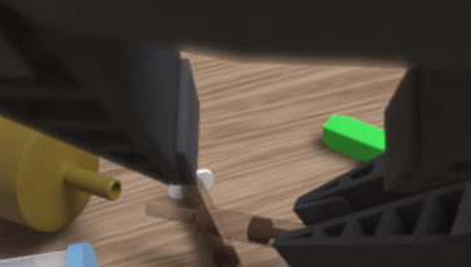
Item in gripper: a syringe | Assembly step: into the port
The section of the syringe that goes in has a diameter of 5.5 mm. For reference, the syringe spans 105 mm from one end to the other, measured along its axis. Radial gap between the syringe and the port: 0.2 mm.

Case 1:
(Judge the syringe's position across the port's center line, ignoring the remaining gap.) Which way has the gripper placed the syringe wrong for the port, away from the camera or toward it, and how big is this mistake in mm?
Away from the camera, 4.9 mm.

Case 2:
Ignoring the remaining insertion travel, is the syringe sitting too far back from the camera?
Yes.

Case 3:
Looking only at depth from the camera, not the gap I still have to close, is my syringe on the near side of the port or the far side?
It's on the far side.

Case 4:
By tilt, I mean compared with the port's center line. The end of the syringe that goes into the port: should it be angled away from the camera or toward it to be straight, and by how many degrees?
Toward the camera, 1.8°

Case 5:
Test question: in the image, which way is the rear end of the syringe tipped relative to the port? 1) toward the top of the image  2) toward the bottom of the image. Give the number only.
1

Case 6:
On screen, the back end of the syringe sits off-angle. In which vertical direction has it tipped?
Up

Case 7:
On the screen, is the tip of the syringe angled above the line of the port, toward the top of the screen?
No

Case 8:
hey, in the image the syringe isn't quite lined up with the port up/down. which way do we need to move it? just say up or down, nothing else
up
